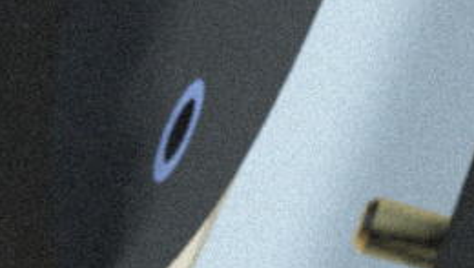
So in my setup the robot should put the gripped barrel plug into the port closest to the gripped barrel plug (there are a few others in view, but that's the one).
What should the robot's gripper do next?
Tilt the gripped barrel plug's tail end 6.1° to the near side, pivoting on its tip. Move the gripped barrel plug 3.4 mm toward the top of the picture and 4.7 mm to the near side. Then push it straight in.
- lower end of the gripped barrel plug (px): (360, 222)
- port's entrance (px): (179, 130)
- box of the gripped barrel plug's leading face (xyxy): [352, 202, 367, 242]
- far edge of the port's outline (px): (186, 133)
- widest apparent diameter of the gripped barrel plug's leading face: 43 px
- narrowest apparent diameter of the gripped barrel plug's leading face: 4 px
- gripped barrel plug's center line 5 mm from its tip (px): (414, 236)
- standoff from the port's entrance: 15.4 mm
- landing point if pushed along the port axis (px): (175, 171)
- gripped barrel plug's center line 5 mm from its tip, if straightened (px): (414, 237)
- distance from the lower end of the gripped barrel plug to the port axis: 5.8 mm
